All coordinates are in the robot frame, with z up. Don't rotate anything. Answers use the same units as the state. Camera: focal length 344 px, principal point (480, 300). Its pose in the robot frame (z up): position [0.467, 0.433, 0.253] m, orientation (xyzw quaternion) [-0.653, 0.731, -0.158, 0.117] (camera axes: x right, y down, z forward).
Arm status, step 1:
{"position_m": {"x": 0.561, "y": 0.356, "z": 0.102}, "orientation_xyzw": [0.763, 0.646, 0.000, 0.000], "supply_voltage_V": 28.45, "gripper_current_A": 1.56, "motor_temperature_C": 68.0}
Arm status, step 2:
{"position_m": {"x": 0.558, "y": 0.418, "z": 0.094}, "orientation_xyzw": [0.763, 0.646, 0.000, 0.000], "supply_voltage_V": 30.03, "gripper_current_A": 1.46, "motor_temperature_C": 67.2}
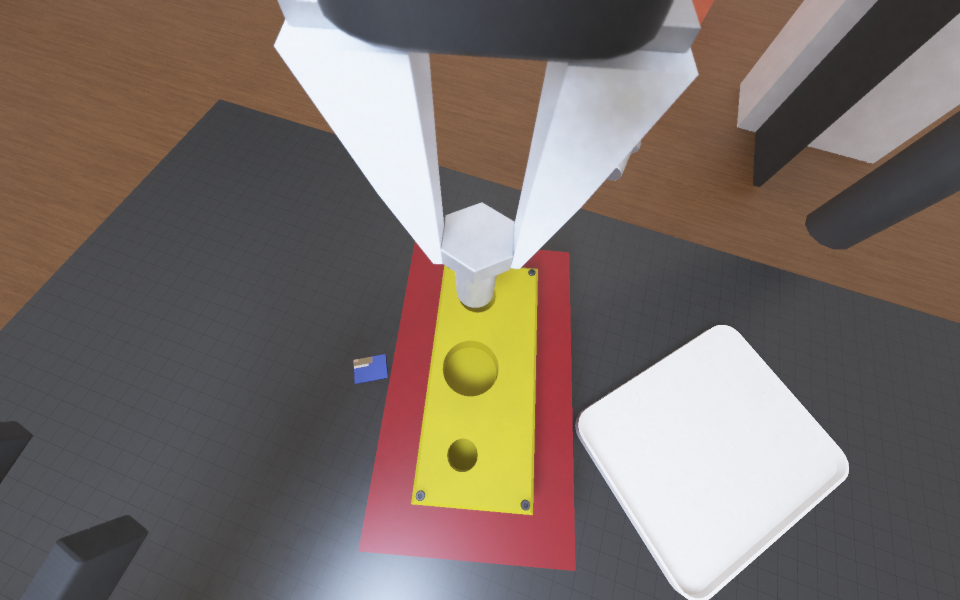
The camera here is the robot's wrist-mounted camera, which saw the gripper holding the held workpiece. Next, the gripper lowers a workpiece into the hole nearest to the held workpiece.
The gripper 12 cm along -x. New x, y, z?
{"x": 0.438, "y": 0.418, "z": 0.094}

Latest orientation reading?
[0.763, 0.646, 0.000, 0.000]
